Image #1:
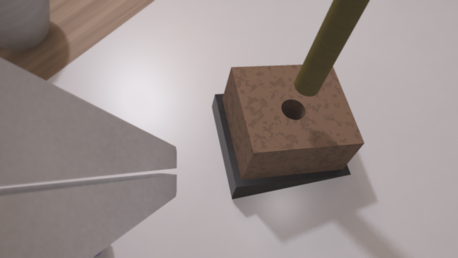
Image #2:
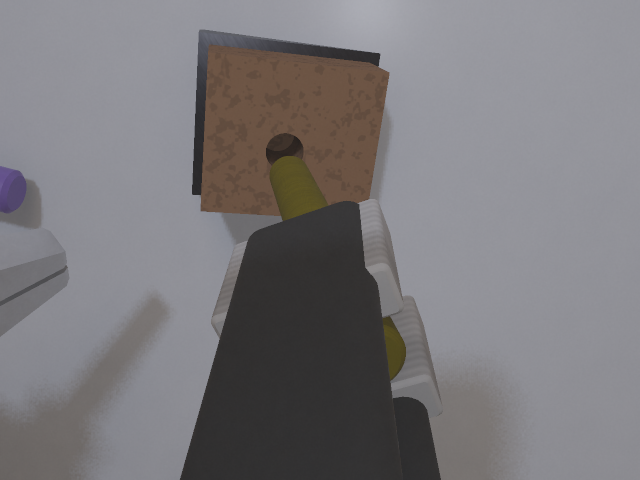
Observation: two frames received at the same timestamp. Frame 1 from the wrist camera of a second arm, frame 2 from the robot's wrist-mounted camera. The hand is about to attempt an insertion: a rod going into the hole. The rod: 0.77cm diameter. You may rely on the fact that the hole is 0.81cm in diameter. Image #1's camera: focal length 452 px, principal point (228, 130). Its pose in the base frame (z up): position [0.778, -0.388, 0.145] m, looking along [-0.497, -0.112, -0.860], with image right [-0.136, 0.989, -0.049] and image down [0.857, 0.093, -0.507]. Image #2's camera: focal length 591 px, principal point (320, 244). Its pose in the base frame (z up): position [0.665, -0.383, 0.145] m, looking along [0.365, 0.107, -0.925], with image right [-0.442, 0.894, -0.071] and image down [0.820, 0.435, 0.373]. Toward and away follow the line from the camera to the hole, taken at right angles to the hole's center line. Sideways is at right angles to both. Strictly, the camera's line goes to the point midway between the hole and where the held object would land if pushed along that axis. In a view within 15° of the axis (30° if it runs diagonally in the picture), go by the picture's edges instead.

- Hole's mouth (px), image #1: (293, 109)
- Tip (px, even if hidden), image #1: (305, 87)
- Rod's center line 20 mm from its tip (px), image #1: (330, 39)
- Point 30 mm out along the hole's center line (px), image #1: (327, 44)
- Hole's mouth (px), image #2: (284, 152)
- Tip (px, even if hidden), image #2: (288, 174)
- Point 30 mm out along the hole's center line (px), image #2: (304, 198)
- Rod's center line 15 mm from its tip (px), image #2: (299, 199)
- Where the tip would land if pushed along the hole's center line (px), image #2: (282, 157)
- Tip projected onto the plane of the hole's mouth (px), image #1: (293, 112)
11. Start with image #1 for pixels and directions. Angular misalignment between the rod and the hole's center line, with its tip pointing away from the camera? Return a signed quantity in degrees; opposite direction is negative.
-1
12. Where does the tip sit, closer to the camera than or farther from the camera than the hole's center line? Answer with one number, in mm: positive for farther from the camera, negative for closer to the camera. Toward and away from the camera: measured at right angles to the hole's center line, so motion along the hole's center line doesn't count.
-1
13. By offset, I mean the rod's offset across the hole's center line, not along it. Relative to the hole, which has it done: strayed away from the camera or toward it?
toward
